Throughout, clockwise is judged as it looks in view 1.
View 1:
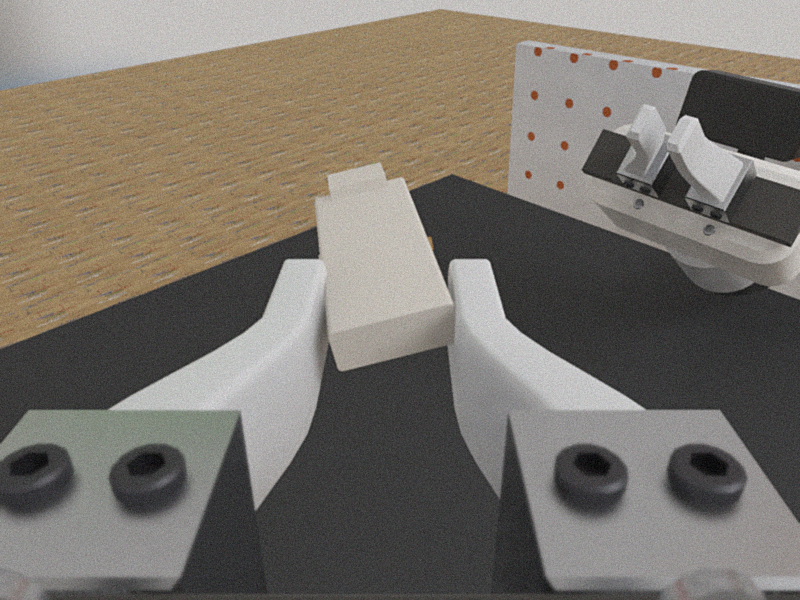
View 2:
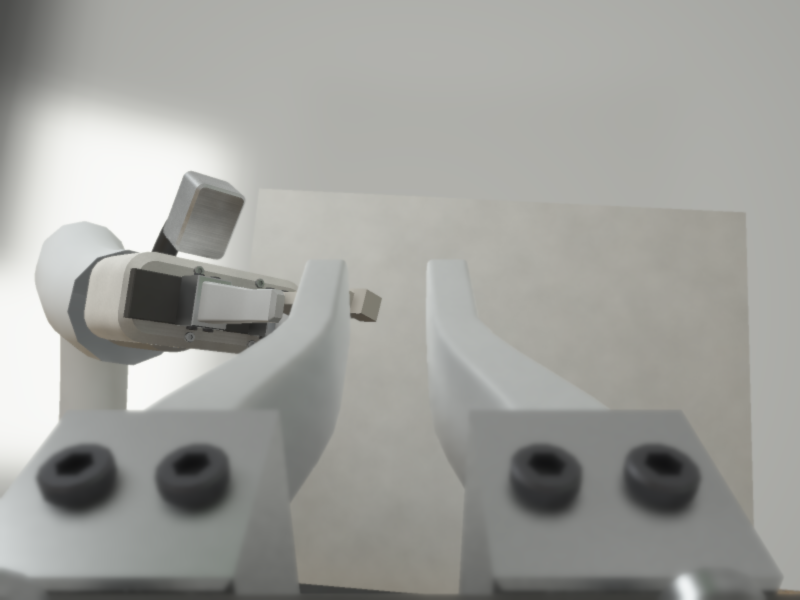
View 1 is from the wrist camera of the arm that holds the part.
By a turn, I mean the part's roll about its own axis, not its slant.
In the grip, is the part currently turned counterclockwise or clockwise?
counterclockwise
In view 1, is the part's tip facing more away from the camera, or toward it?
away
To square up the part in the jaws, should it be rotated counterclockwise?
no
